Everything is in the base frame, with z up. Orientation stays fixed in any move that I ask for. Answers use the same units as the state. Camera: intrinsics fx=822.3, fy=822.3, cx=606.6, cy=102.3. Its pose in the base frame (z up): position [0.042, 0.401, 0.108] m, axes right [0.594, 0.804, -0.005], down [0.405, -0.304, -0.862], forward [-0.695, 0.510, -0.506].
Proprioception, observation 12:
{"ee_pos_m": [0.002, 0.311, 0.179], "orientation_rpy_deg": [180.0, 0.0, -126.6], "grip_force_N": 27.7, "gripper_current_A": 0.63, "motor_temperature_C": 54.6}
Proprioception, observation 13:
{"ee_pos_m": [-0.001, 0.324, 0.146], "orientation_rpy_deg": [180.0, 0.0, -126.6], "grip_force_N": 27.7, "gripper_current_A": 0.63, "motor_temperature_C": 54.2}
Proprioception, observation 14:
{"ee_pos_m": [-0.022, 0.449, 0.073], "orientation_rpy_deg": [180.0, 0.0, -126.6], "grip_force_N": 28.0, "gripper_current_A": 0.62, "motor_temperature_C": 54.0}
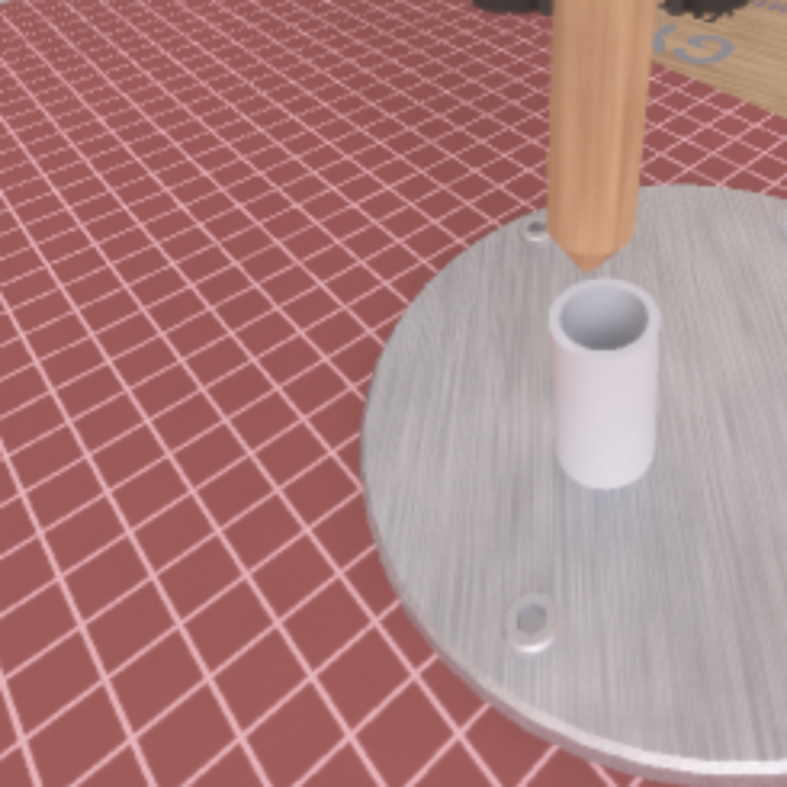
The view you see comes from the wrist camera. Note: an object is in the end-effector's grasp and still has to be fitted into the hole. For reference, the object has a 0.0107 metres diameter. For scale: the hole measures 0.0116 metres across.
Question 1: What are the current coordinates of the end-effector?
[-0.022, 0.449, 0.073]
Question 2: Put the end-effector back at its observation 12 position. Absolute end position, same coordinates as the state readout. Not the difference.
[0.002, 0.311, 0.179]
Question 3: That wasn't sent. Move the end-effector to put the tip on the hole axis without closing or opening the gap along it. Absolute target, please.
[-0.020, 0.450, 0.073]
